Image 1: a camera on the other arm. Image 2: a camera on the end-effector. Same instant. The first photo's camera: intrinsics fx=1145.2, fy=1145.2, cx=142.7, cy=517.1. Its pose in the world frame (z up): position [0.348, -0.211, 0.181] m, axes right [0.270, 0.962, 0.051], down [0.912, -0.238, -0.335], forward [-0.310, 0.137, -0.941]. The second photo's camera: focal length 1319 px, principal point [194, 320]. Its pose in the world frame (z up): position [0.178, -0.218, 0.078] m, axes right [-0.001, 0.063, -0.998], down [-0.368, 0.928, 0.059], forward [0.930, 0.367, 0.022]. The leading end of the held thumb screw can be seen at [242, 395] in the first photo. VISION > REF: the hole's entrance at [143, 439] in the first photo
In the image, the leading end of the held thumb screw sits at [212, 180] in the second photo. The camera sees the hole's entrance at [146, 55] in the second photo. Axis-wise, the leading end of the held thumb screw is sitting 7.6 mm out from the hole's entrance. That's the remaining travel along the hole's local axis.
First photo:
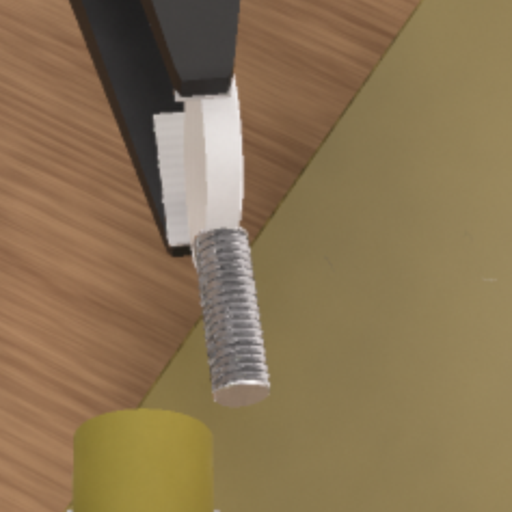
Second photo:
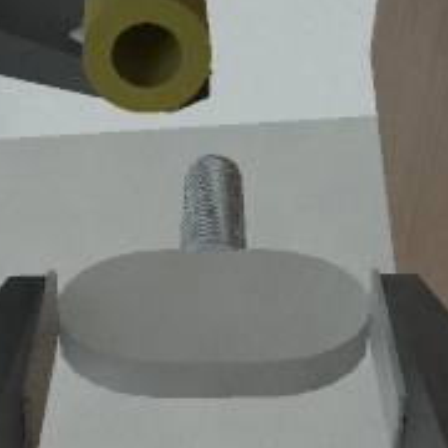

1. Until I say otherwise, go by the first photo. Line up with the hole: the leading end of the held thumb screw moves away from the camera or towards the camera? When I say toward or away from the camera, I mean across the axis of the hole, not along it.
towards
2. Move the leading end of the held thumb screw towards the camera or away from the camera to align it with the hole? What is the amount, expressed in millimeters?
towards, 6.6 mm
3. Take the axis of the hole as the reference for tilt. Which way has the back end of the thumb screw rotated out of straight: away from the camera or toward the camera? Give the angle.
Toward the camera, 3°
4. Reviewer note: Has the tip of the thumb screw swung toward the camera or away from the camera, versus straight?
The tip has swung 3° away from the camera.
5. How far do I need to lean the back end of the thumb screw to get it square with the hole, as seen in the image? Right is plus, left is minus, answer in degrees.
6°
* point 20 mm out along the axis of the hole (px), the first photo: [143, 254]
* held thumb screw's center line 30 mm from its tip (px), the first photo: [207, 141]
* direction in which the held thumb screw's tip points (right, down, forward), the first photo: [0.10, 0.95, -0.31]
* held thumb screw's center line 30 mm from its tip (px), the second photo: [213, 343]
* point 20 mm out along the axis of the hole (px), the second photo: [149, 158]
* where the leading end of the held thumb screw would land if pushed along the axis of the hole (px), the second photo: [209, 141]
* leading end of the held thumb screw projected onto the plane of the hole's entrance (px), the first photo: [244, 465]
